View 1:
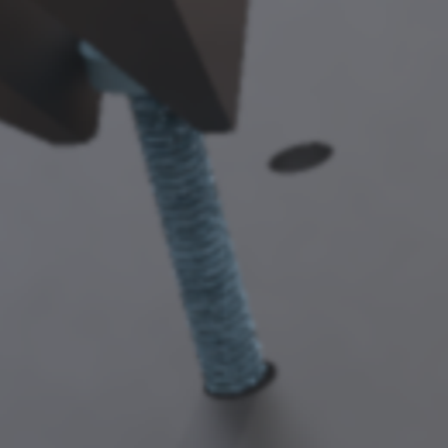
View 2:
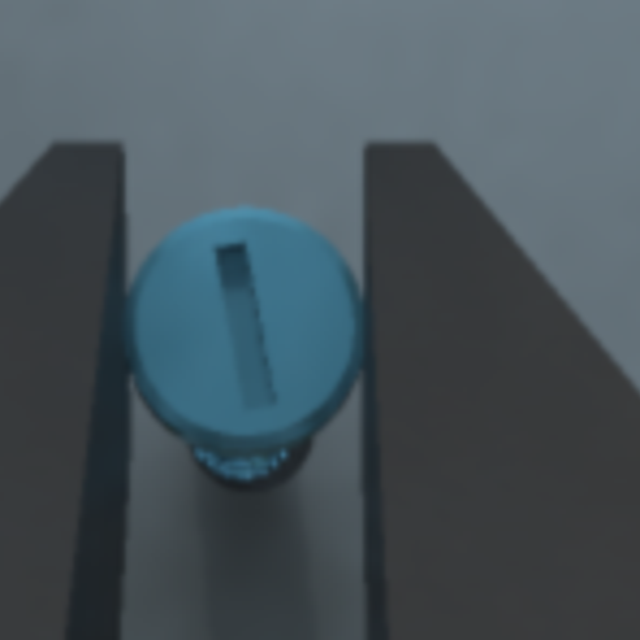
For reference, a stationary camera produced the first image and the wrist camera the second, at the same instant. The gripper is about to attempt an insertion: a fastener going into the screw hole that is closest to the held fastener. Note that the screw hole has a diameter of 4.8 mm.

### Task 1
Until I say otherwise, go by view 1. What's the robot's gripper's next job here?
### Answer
It's lined up and straight, so guide it straight in.
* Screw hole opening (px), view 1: x=240, y=379
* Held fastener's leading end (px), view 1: x=234, y=376
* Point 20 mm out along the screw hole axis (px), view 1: x=162, y=91
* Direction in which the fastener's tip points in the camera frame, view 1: [0.23, 0.91, 0.33]
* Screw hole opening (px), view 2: x=250, y=428
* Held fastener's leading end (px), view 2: x=242, y=427
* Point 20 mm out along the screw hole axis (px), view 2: x=243, y=330
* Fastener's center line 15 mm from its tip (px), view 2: x=243, y=370
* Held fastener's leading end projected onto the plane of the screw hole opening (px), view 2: x=242, y=428
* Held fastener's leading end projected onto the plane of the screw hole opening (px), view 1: x=235, y=379
